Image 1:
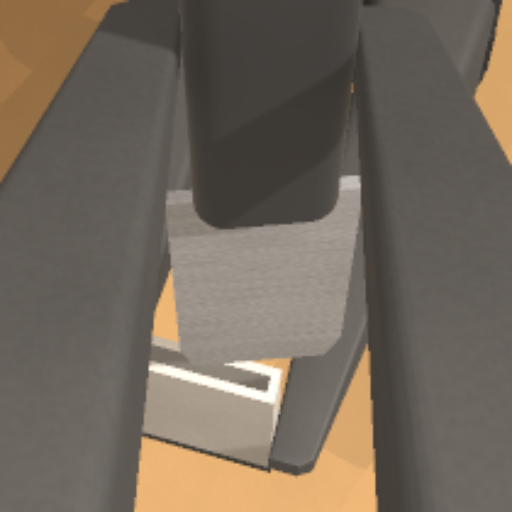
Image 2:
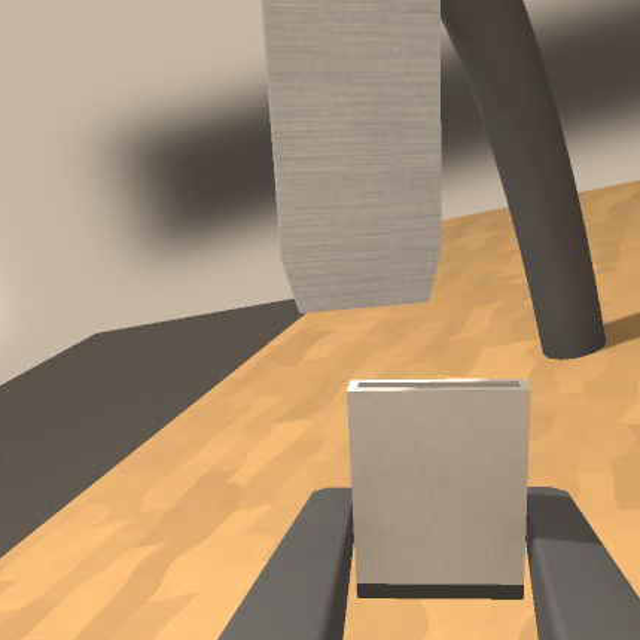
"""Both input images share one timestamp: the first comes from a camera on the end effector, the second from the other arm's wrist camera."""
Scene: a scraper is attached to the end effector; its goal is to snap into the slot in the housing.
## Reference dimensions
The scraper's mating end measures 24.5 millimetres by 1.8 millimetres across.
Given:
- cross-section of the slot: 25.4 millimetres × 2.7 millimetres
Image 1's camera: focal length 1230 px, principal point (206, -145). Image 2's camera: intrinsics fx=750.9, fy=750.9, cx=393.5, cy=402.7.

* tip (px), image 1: (259, 357)
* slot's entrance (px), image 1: (194, 364)
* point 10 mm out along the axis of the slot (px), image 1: (192, 341)
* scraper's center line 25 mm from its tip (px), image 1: (261, 292)
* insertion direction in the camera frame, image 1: [0.02, 0.67, 0.74]
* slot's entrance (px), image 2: (438, 384)
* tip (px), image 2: (365, 307)
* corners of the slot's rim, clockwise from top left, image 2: (358, 382), (518, 381), (520, 386), (357, 388)
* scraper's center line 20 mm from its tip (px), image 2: (359, 171)
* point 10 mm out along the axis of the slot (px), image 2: (437, 322)
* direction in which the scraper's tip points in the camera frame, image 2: [0.03, 0.94, 0.33]
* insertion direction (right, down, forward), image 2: [0.03, 0.94, 0.33]
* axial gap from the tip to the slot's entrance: 12 mm
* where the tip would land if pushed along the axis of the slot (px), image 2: (368, 384)
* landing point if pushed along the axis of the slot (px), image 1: (258, 385)

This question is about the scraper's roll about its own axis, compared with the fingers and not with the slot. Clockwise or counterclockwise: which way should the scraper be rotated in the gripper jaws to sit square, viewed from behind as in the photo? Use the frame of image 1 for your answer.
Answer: Clockwise

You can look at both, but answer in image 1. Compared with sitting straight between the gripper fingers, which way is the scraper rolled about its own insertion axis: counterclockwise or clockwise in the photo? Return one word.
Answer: counterclockwise

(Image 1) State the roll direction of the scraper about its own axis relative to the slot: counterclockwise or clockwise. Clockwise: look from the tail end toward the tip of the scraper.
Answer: counterclockwise

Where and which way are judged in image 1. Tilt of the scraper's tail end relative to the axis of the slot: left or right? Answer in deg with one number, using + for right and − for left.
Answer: 0

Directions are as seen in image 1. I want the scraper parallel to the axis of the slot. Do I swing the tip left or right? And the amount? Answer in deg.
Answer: 0°

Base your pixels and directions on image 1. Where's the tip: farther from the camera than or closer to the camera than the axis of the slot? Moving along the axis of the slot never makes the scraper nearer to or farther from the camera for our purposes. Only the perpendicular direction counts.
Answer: closer

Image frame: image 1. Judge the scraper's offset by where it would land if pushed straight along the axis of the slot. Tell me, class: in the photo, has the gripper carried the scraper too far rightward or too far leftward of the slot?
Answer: It has carried it too far rightward.
